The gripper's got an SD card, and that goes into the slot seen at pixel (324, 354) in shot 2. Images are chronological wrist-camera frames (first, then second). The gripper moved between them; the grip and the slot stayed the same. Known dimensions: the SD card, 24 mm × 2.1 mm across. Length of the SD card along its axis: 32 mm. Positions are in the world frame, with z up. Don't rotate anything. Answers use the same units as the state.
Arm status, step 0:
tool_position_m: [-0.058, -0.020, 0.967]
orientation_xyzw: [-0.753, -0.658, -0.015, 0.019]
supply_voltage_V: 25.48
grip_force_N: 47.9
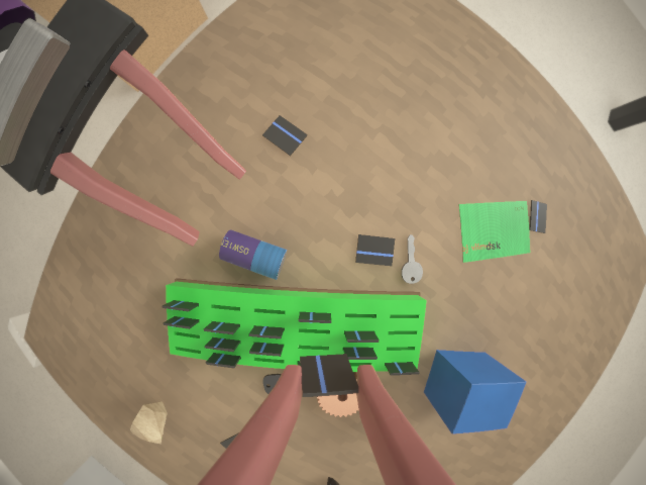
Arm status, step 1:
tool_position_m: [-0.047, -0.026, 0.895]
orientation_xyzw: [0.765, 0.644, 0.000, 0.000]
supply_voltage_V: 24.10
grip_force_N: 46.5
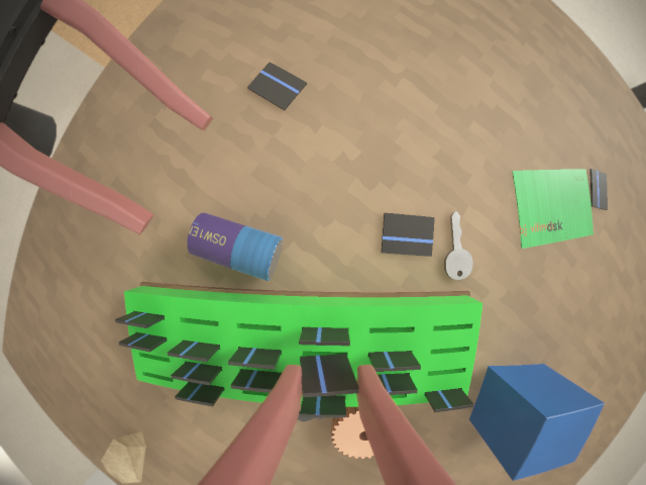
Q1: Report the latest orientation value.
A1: [0.765, 0.644, 0.000, 0.000]
